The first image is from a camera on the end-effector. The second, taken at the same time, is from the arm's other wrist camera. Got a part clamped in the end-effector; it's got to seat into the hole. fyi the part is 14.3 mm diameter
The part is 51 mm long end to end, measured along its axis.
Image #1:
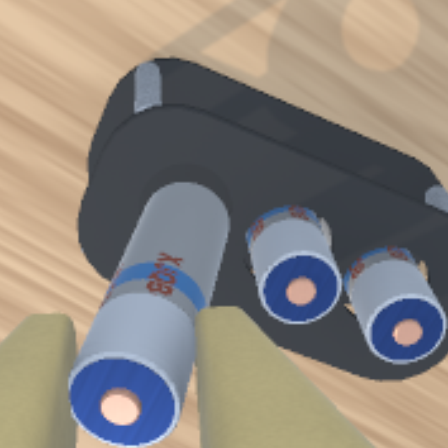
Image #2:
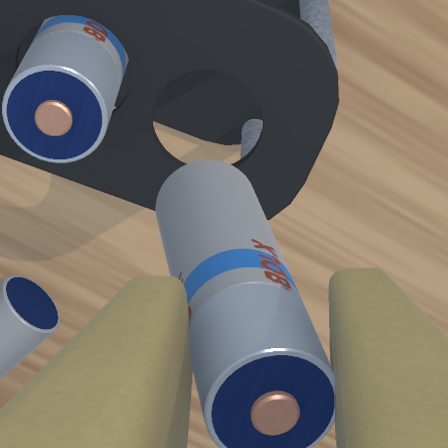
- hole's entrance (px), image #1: (185, 207)
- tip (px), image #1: (186, 221)
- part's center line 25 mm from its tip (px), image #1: (159, 297)
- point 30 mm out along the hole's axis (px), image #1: (192, 282)
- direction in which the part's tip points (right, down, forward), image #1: [0.18, -0.53, 0.82]
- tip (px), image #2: (205, 205)
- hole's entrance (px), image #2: (207, 123)
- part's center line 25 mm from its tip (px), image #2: (234, 291)
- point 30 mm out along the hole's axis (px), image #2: (195, 216)
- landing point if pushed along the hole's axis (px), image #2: (211, 152)
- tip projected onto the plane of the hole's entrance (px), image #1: (182, 182)
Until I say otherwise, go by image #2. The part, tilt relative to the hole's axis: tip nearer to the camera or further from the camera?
further
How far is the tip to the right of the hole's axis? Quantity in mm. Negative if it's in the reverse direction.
1
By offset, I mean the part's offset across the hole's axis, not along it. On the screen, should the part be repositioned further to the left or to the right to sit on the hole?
It should be repositioned further to the left.
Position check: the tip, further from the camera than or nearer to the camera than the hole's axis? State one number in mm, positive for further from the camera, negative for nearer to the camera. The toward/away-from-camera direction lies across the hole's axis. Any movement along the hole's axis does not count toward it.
5
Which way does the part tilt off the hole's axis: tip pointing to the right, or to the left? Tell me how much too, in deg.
10° left
